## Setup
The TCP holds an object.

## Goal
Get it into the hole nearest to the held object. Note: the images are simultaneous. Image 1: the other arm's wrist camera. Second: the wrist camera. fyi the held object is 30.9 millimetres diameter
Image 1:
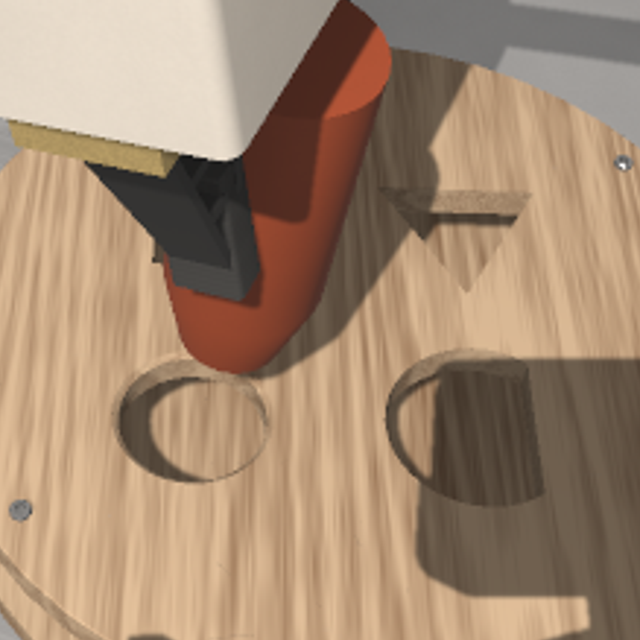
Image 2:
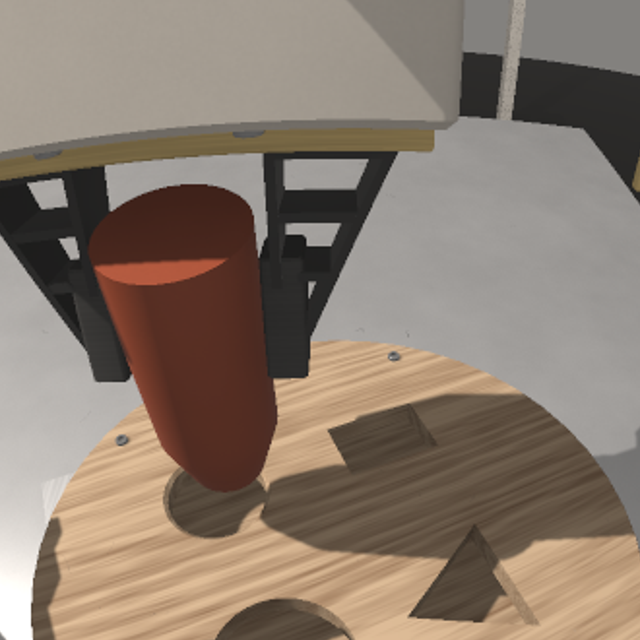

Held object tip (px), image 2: (227, 458)
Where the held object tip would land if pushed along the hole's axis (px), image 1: (227, 395)
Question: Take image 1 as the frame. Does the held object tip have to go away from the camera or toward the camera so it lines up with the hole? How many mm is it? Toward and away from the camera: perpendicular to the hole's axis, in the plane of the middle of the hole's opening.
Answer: Toward, 5.3 mm
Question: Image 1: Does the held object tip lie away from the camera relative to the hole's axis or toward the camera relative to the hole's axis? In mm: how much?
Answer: Away, 5.3 mm
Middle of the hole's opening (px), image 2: (216, 492)
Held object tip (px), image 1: (230, 329)
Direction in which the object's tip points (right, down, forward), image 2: [-0.01, 0.58, 0.81]
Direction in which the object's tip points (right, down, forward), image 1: [-0.11, 0.59, 0.80]
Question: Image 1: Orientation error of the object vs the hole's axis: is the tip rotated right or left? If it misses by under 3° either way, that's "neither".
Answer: Left
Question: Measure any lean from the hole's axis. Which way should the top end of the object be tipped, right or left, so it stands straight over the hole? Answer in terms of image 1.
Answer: It should be tipped left.
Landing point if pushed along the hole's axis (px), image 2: (238, 505)
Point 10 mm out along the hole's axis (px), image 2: (210, 473)
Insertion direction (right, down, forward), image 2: [0.00, 0.66, 0.75]
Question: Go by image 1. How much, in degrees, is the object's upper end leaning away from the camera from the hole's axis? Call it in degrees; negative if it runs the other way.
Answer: -2
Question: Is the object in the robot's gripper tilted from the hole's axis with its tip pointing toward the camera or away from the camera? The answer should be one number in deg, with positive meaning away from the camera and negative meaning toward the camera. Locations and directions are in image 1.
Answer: 2
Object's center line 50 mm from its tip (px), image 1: (269, 159)
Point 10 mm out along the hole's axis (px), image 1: (193, 386)
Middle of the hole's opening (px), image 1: (192, 414)
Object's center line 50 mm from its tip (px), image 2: (193, 329)
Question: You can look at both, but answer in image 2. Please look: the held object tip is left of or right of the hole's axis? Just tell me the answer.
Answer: Right
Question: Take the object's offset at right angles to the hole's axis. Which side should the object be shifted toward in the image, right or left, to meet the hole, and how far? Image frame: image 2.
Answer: Left, 5.8 mm
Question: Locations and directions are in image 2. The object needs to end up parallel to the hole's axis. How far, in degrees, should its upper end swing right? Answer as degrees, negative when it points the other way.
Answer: 1
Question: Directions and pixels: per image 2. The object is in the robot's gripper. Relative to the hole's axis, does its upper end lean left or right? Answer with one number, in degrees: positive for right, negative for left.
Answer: -1
